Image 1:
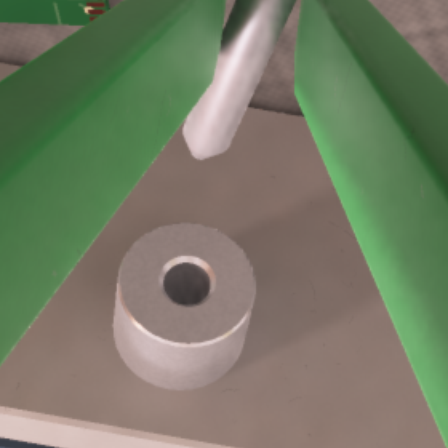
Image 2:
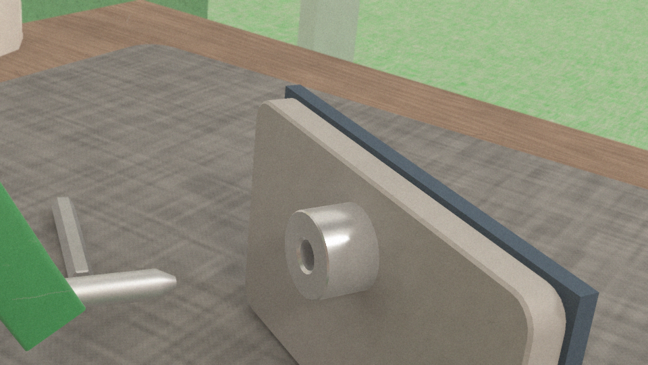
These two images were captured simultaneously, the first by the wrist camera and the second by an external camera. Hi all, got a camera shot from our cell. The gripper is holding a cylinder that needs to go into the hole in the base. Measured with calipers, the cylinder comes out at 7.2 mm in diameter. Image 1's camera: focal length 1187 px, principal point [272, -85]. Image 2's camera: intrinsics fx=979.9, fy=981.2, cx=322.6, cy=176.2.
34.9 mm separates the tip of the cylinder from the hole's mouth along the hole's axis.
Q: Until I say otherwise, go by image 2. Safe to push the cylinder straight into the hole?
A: Not yet. Swing the cylinder's back end 4° down in the image and 8° toward the camera, pivoting on its tip. Shift the cylinder 1 mm up in the image and 1 mm away from the camera. Then slide it straight in.
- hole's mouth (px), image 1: [187, 280]
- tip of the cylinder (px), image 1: [199, 152]
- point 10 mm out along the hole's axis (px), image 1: [193, 247]
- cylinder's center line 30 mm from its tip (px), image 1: [258, 16]
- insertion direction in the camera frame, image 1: [-0.14, 0.74, 0.66]
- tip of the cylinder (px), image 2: [175, 281]
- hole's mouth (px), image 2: [305, 255]
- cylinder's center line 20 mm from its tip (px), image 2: [87, 291]
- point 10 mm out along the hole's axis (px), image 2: [269, 262]
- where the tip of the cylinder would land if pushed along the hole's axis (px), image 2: [307, 257]
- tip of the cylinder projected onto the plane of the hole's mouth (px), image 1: [178, 281]
